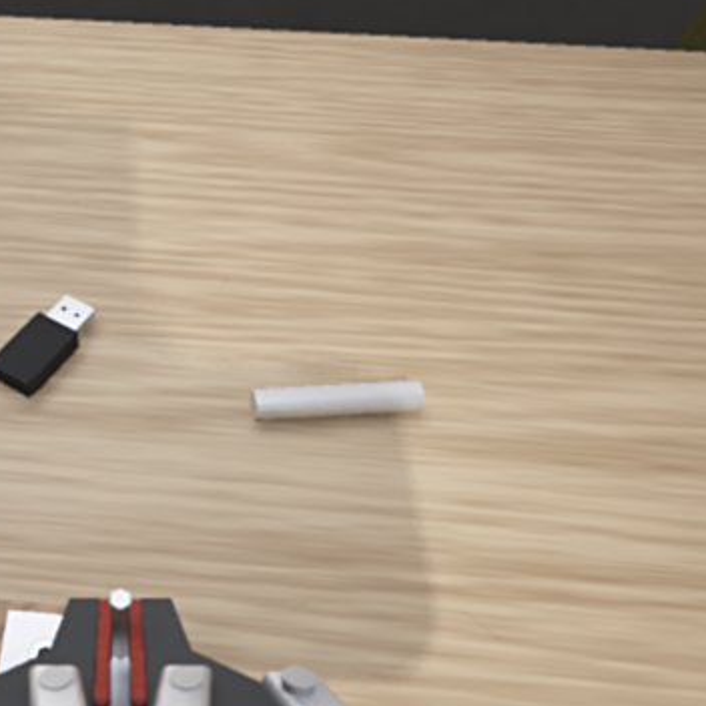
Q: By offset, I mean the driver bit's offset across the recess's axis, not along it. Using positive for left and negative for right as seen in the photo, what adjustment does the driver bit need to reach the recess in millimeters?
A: +15 mm
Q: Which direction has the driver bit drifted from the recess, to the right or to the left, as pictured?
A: It has drifted to the right.
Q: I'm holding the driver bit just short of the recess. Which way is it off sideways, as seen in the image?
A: Right.
